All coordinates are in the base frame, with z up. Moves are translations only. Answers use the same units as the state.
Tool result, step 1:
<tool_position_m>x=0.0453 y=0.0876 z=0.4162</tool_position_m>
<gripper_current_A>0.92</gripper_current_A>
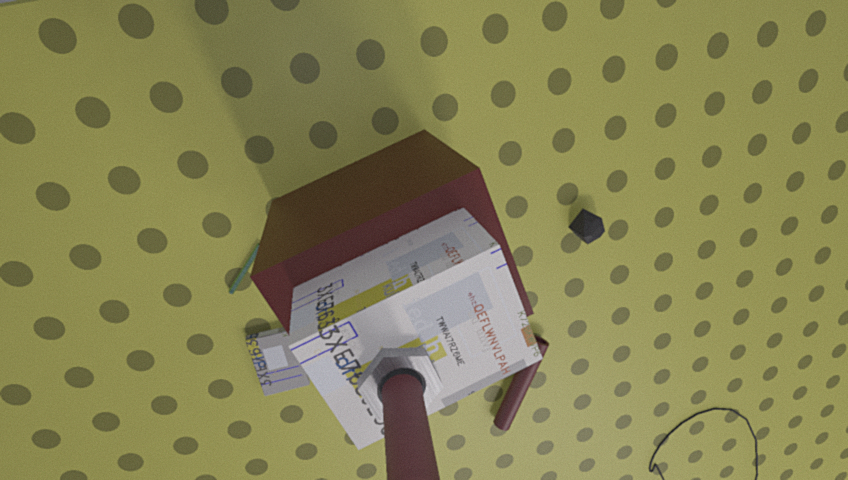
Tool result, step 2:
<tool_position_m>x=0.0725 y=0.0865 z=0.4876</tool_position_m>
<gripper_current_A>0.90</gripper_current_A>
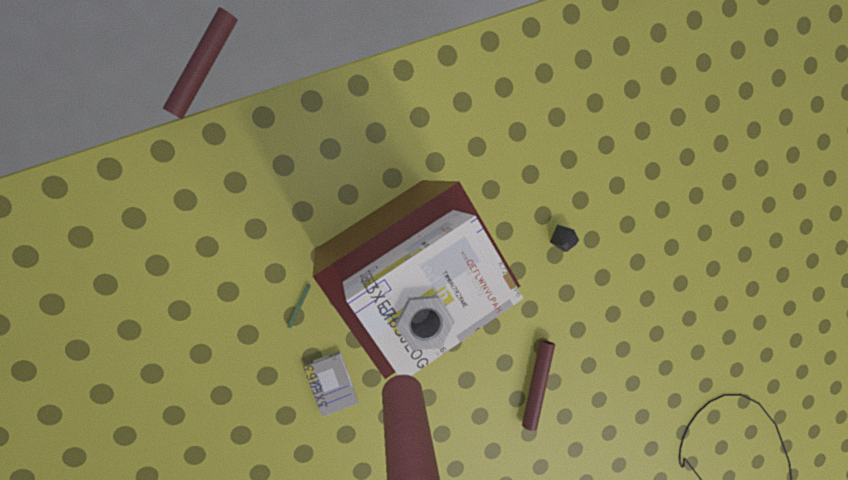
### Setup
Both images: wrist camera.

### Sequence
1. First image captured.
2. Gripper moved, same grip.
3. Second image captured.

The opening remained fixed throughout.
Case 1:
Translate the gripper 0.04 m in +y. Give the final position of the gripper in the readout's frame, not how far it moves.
x=0.0725 y=0.1265 z=0.4876
